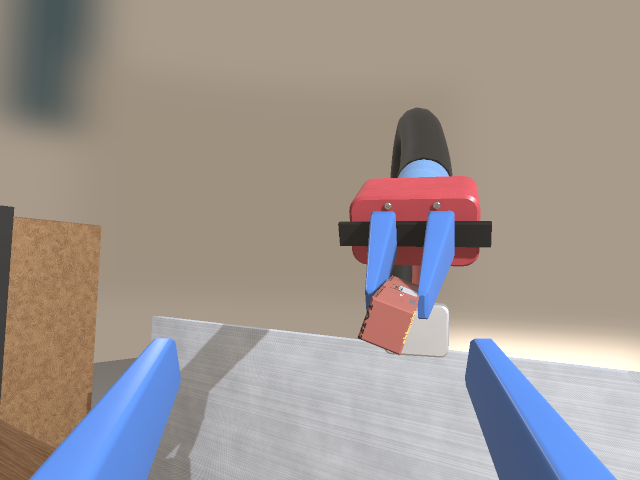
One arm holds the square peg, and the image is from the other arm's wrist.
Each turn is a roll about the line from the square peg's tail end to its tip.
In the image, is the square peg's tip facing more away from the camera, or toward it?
toward
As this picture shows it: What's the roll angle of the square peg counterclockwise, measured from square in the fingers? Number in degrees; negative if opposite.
-19
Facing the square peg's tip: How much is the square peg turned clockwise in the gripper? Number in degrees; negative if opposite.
19
